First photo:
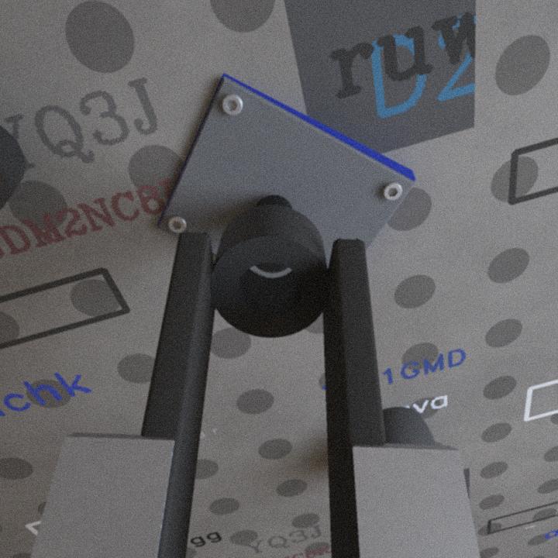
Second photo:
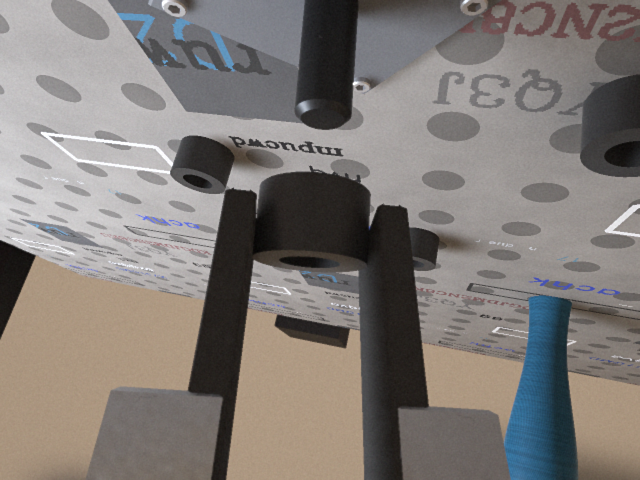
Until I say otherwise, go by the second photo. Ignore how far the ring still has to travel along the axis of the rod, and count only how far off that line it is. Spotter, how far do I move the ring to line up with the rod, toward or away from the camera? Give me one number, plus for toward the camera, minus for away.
+8.3 mm
